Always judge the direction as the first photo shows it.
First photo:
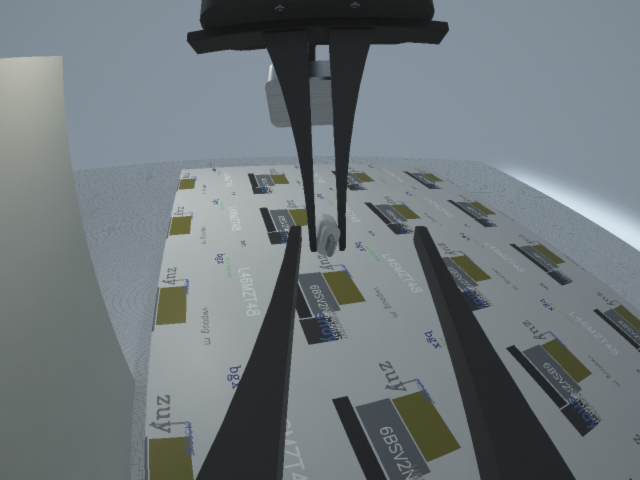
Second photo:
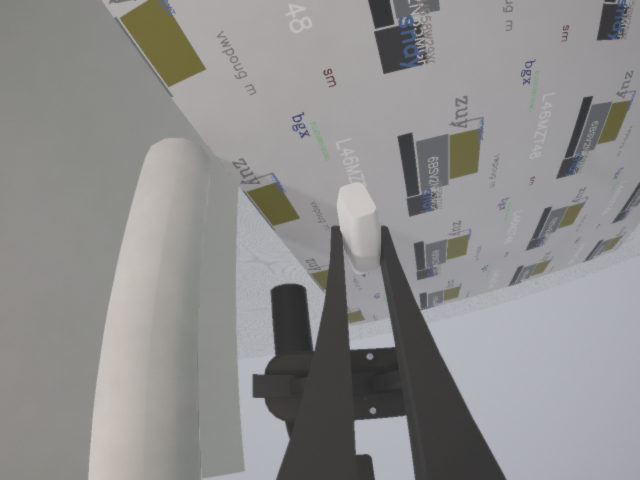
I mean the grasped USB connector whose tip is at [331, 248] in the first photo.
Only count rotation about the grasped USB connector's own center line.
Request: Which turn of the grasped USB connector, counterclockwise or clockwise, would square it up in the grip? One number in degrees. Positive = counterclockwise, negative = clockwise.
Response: 17.5
